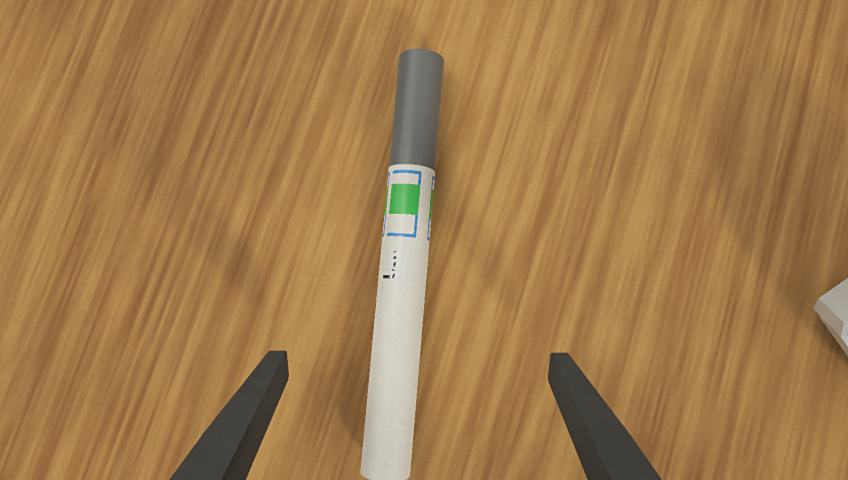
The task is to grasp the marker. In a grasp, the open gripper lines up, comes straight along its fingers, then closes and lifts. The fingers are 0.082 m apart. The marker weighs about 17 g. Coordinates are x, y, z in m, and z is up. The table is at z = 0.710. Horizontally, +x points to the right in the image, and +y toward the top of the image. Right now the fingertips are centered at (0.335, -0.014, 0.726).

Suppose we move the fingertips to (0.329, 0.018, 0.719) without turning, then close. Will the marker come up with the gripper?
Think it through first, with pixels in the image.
Open fingertips: (279, 264) and (523, 266)
Their height above the table: 0.009 m
Way in: clear.
The fingers overlap it by 0.010 m from their tips.
Width at the pads: 0.015 m
Once gripped, the pads press on it about 5° from head-on.
Weight: about 17 g
Center of mass: (404, 256)
The pads can hold that.
Answer: Yes
